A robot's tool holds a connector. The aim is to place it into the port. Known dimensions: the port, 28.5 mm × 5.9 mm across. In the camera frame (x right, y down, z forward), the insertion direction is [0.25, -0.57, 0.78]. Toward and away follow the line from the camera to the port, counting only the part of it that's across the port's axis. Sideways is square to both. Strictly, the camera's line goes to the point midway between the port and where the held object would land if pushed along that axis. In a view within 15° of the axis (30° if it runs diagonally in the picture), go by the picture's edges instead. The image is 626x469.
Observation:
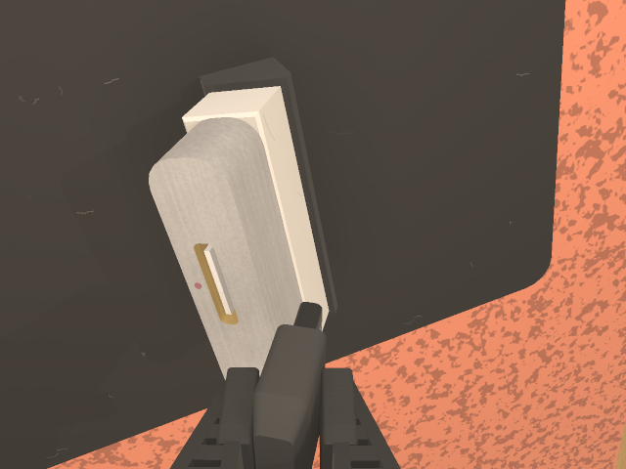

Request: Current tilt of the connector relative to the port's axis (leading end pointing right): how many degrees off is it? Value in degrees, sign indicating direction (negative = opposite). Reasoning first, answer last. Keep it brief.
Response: Leading end at (310, 343)
30 mm back along its center line: (280, 453)
If it were straight, that would be at (272, 451)
The difference has a component of 7.2 px right
At about 4.95 px/mm, that's 7.2 / 4.95 = 1.5 mm
Its rear end leans asin(1.5 / 30) = 3° that way, so its leading end points left
So: -3
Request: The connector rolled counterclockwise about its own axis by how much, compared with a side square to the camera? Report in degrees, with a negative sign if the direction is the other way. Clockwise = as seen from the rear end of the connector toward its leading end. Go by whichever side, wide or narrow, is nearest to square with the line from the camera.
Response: 10
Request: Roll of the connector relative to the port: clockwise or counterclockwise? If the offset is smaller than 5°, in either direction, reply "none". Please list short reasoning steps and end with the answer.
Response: Across its leading end, its midline runs from (299, 341) to (321, 345)
Matched to the port, that would run from (300, 343) to (321, 343)
So it's rolled about 11° clockwise
So: Clockwise
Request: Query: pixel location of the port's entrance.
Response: (217, 285)
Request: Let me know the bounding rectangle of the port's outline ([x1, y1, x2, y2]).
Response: [194, 243, 237, 324]
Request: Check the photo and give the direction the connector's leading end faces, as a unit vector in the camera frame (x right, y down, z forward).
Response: [0.20, -0.58, 0.79]
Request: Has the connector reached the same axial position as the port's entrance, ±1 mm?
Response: No
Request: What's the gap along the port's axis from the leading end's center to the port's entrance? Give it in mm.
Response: 12.0 mm
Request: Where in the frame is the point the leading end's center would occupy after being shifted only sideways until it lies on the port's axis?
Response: (198, 316)
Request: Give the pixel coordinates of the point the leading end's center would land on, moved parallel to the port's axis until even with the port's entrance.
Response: (322, 310)
